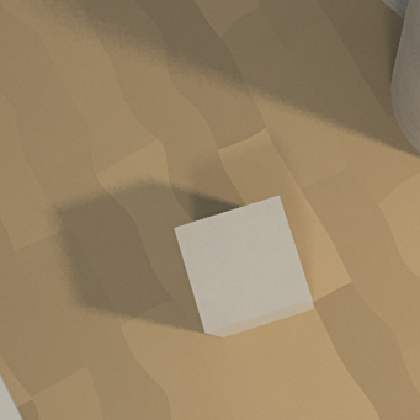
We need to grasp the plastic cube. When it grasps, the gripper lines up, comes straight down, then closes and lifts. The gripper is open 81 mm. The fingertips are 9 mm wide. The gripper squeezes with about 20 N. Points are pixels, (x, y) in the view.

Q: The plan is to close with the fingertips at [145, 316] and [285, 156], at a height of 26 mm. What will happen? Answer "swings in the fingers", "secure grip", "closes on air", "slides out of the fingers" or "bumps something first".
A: slides out of the fingers
